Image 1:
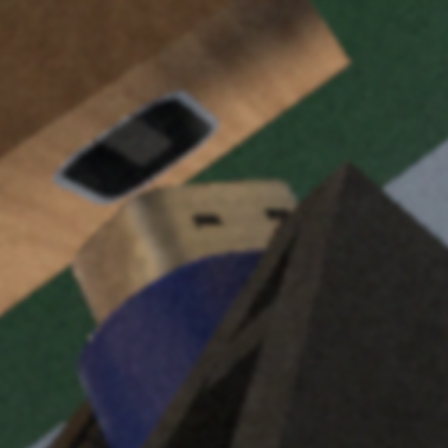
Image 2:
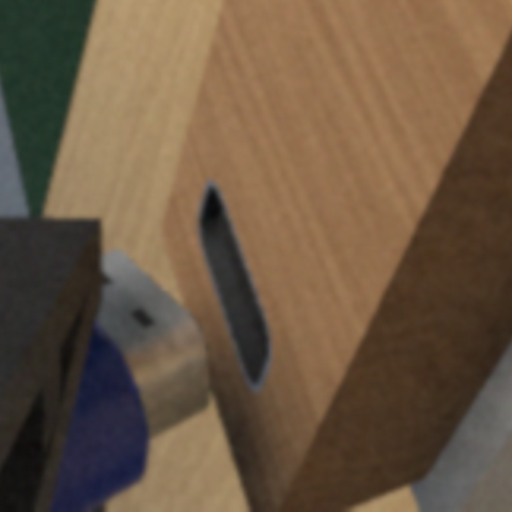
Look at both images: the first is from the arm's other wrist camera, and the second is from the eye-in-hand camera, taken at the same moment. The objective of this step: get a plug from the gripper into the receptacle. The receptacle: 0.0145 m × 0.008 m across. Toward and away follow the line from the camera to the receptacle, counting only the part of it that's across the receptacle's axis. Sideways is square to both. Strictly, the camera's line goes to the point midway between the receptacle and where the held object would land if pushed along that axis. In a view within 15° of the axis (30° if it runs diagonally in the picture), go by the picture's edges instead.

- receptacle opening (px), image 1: (141, 149)
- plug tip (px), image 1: (184, 221)
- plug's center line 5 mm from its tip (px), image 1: (217, 285)
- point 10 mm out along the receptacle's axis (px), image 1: (220, 274)
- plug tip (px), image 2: (160, 325)
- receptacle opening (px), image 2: (232, 282)
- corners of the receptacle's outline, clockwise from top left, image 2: (212, 174), (274, 345), (253, 396), (196, 228)
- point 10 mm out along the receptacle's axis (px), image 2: (103, 321)
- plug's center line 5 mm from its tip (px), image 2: (98, 356)
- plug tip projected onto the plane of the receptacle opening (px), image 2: (239, 301)
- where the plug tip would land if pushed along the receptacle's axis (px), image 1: (136, 145)
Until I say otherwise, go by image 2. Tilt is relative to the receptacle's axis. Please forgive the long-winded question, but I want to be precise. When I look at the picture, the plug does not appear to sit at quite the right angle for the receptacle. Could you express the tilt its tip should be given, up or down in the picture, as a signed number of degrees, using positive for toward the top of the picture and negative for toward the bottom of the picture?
-9°
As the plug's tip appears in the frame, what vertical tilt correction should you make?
Tip tilted down
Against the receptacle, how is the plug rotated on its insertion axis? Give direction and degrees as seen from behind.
Anticlockwise 30°
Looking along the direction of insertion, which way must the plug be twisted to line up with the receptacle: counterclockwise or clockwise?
clockwise
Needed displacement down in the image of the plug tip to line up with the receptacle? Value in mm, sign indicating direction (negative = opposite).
-1.4
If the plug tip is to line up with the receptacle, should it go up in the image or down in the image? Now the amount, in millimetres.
up, 1.4 mm
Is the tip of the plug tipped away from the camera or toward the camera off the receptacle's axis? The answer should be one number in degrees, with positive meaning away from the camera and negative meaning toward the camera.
7
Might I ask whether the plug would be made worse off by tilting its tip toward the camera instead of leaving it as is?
No
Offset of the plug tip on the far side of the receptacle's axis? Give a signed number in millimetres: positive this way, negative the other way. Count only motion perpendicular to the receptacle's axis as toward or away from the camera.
-0.6
